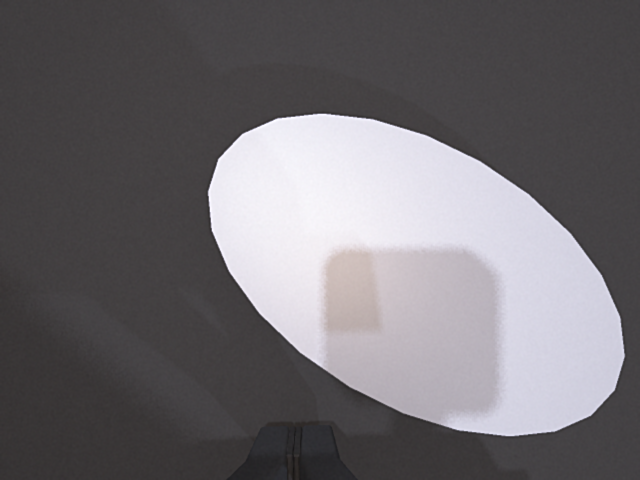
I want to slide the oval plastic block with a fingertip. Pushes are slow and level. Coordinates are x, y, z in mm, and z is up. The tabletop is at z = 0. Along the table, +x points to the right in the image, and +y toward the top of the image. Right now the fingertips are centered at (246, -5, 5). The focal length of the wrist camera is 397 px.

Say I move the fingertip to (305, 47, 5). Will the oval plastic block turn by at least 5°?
Yes

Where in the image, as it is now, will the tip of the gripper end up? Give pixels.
(479, 283)

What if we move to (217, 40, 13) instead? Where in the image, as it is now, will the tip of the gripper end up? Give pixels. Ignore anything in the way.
(199, 307)

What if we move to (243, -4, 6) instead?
(287, 442)
